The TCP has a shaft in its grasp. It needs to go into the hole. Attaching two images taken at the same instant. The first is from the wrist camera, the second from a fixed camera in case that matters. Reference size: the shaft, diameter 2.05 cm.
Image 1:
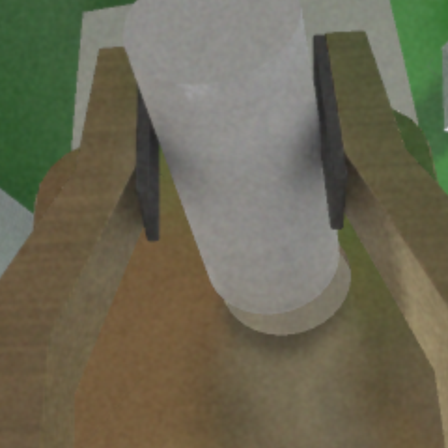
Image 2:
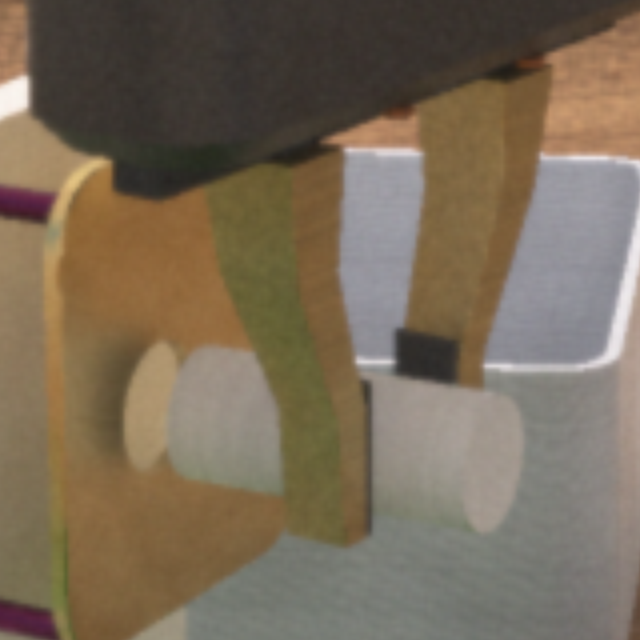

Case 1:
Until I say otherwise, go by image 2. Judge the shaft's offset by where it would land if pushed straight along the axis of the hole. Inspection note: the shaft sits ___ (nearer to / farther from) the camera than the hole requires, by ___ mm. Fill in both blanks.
Farther from, 1.2 mm
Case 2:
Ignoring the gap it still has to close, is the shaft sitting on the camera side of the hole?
No
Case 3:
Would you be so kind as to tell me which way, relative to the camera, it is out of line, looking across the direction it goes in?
Away from the camera
